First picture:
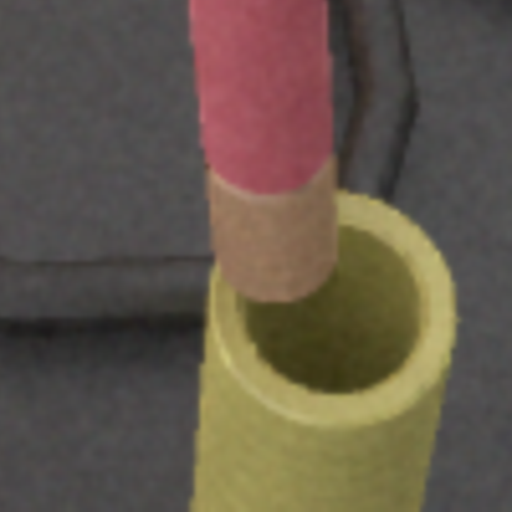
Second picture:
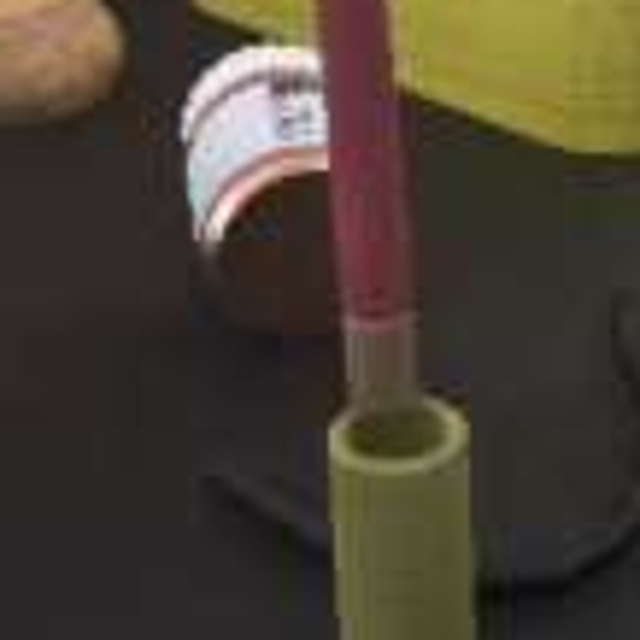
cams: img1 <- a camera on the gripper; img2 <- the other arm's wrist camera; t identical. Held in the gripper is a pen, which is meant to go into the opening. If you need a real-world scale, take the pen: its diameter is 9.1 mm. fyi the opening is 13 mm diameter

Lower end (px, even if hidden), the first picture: [276, 254]
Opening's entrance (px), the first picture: [333, 302]
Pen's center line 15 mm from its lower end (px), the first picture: [267, 127]
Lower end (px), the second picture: [385, 407]
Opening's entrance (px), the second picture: [397, 431]
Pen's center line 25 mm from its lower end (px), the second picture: [370, 227]
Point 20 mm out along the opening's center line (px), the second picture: [390, 294]
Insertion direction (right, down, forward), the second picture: [0.02, 0.93, 0.36]
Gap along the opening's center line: 0.6 mm
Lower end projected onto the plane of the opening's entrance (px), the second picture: [385, 411]
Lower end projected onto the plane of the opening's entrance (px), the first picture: [276, 258]

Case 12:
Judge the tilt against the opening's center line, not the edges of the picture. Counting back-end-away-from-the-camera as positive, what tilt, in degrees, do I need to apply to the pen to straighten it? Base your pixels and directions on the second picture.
-7 degrees

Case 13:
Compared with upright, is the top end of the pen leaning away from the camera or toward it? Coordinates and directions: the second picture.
away

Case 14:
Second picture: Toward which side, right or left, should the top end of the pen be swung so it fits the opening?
right

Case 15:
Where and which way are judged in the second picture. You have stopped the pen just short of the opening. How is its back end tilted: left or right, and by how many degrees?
Left, 2°

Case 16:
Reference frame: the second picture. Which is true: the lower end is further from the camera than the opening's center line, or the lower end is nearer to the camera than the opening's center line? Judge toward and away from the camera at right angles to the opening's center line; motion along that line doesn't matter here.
Further
